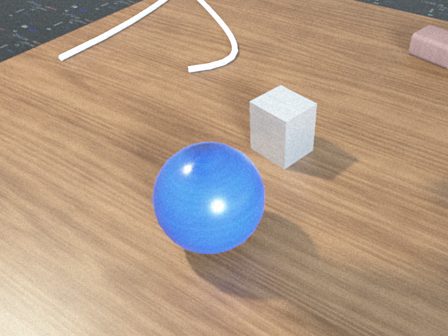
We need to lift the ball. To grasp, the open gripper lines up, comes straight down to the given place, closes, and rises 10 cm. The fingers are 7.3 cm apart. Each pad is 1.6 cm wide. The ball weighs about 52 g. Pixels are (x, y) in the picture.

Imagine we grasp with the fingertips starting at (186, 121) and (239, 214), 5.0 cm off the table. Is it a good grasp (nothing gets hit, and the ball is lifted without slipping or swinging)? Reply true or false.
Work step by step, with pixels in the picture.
Way in: clear.
The fingers overlap it by 0.5 cm from their tips.
They meet a corner or a slope.
That's too steep for friction to hold.
Answer: false
